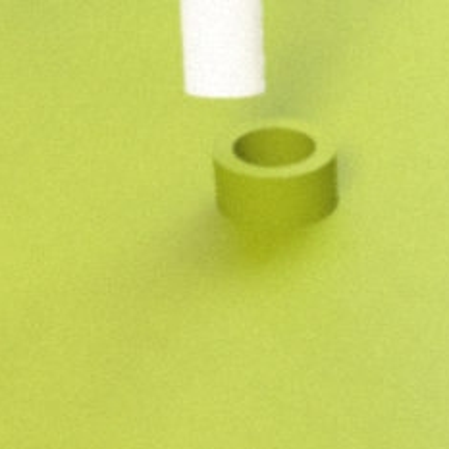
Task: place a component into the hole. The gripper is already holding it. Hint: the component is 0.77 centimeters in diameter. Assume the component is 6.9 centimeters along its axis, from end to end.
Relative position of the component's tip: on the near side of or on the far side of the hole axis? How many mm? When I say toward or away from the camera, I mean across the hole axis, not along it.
far side, 1.2 mm

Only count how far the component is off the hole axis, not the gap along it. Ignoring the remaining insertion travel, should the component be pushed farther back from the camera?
No.

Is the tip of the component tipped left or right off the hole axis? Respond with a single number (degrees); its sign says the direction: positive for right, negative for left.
-2

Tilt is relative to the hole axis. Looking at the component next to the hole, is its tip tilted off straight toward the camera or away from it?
Its tip is tilted off toward the camera.

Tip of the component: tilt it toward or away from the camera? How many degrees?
Away, 18°

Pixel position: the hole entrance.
(274,147)

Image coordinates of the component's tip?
(224,91)

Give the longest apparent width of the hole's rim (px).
83 px

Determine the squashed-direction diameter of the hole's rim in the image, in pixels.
40 px

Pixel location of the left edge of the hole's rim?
(232,149)

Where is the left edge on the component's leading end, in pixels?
(185,91)

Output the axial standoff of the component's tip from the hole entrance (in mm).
5.6 mm

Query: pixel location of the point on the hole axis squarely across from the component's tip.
(270,94)

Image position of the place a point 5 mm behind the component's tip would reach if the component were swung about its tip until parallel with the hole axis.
(220,42)

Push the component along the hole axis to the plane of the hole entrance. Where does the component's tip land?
(229,143)
